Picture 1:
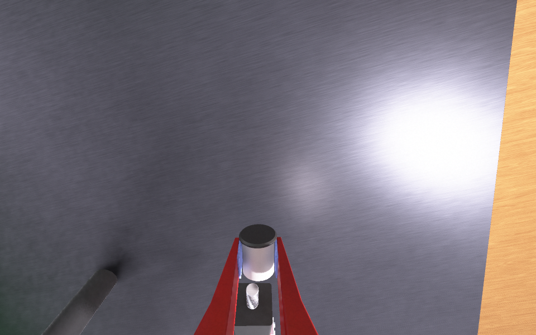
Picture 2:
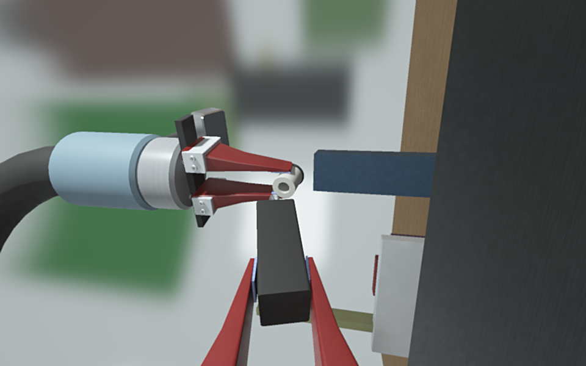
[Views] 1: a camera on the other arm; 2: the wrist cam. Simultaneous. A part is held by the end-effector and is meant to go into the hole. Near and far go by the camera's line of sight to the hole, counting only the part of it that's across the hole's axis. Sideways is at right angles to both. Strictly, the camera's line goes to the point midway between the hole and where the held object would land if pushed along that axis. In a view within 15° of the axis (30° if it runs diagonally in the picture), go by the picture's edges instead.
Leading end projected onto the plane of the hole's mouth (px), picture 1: [251, 274]
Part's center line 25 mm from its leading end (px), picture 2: [276, 217]
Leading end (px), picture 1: [252, 289]
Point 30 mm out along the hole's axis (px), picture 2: [270, 207]
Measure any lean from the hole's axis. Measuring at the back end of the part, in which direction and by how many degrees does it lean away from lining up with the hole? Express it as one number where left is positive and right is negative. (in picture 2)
-20°
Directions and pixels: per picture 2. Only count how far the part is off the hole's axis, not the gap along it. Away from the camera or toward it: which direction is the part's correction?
Toward the camera.
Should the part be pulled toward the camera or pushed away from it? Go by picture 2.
pulled
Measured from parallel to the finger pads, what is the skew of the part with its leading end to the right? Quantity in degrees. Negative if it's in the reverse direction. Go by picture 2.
-5
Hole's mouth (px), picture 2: [283, 187]
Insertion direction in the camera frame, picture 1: [0.00, -0.95, -0.30]
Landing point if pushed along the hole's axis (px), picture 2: [279, 191]
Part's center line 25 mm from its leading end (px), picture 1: [252, 304]
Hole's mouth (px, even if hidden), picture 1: [258, 269]
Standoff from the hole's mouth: 11.5 mm
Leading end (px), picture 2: [274, 198]
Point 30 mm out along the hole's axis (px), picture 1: [259, 306]
